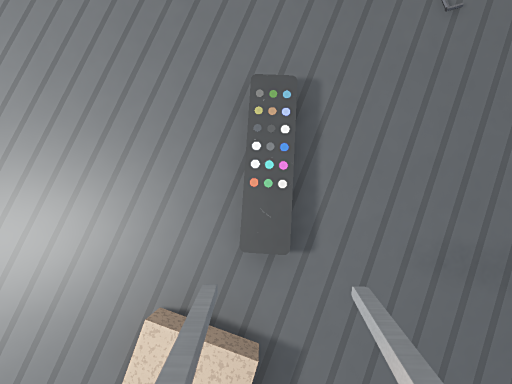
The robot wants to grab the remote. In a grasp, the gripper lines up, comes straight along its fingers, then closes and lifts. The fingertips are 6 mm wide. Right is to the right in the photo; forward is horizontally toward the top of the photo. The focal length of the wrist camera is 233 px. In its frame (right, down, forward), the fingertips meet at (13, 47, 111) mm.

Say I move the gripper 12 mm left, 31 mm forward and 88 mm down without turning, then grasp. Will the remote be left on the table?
No.

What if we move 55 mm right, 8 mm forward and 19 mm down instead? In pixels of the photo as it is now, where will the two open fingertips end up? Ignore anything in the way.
(321, 265) and (438, 266)

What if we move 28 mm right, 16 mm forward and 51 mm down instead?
(271, 243) and (362, 244)
